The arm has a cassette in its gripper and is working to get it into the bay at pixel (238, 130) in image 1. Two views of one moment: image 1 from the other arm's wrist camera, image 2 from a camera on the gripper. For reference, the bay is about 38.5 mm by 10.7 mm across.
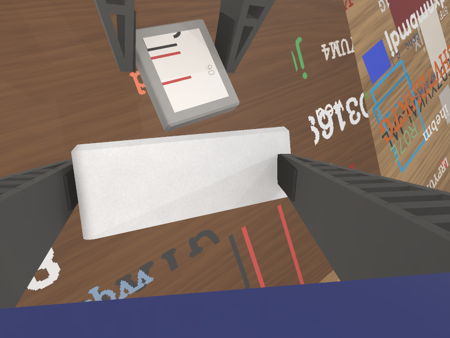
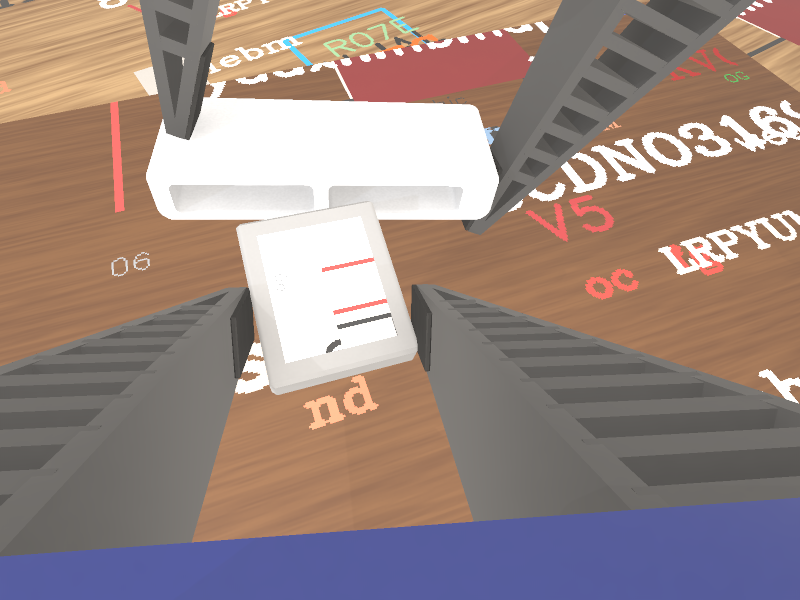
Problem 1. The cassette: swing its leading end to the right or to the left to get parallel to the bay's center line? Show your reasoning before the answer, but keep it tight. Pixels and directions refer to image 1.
Leading end at [204, 117]
30 mm back along its center line: [178, 58]
If it were straight, that would be at [197, 50]
The difference has a component of 20.7 px to the left
At about 2.2 px/mm, that's 20.7 / 2.2 = 9.4 mm
Its rear end leans asin(9.4 / 30) = 18° that way, so its leading end points to the right
Answer: left

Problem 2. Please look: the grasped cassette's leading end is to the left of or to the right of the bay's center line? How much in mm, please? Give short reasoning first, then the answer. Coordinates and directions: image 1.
Leading end at [204, 117], bay at [238, 130]
Gap along the axis ≈ 7.1 mm
Pushed straight in, it lands at [205, 133]
Its miss has a component of 33.3 px to the left
Scale that way ≈ 2.13 px/mm
Offset = 33.3 / 2.13 = 15.6 mm
Answer: left, 15.6 mm

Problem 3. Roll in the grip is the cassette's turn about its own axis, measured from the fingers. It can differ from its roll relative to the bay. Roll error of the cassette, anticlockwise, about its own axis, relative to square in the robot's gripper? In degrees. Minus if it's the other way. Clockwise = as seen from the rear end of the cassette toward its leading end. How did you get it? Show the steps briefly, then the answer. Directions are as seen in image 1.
Across its leading end, its midline runs from [168, 129] to [235, 107]
Square in the fingers, that would run from [169, 129] to [235, 108]
So it's rolled about 2° clockwise
Answer: -2

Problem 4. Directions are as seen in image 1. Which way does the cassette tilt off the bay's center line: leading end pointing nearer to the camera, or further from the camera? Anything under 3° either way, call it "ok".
nearer

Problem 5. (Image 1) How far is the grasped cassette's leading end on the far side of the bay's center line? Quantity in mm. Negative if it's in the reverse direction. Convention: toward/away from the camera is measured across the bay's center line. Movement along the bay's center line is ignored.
-7.1

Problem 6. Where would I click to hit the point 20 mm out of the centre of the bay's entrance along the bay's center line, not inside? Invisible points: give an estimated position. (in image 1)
[235, 88]

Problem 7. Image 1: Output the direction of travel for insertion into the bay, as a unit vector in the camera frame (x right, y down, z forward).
[0.09, 0.99, 0.09]

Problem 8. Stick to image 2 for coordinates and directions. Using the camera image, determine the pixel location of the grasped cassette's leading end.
[306, 219]

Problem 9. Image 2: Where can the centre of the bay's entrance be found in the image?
[244, 199]

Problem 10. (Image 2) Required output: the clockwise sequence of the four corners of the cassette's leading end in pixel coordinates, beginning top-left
[239, 224], [368, 200], [366, 214], [243, 237]

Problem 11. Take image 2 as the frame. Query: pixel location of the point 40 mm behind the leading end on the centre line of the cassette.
[342, 354]

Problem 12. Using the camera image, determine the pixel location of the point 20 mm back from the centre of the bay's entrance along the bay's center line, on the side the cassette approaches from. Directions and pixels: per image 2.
[237, 253]

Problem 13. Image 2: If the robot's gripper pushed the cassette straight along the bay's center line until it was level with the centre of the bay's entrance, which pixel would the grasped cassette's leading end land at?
[306, 201]
